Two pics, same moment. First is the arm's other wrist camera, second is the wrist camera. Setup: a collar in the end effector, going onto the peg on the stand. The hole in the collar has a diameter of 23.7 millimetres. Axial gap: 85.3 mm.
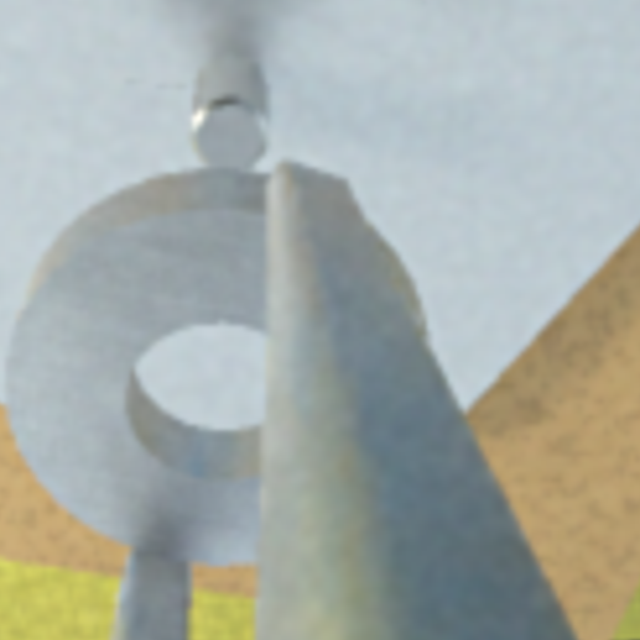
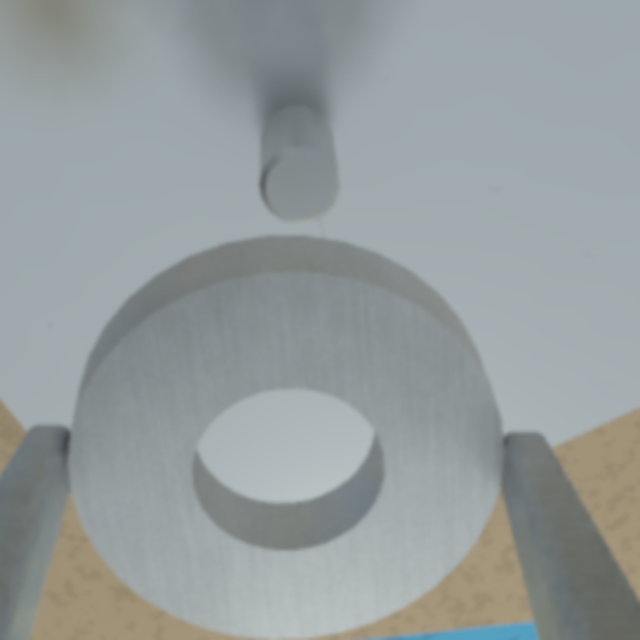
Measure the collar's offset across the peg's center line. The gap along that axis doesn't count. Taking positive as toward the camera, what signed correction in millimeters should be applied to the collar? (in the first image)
-4 mm
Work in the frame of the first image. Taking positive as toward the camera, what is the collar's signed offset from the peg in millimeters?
+4 mm
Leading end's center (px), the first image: (223, 357)
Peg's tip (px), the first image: (229, 138)
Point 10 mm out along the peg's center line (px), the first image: (228, 158)
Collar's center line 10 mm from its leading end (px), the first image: (220, 401)
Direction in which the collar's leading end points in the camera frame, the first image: [0.01, -0.59, 0.81]
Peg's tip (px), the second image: (299, 188)
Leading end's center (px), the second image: (284, 427)
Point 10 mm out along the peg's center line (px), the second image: (300, 207)
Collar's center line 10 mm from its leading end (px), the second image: (288, 469)
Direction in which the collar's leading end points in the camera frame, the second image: [-0.07, -0.55, 0.83]
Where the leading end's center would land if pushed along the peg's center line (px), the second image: (280, 193)
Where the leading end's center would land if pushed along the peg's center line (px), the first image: (230, 118)
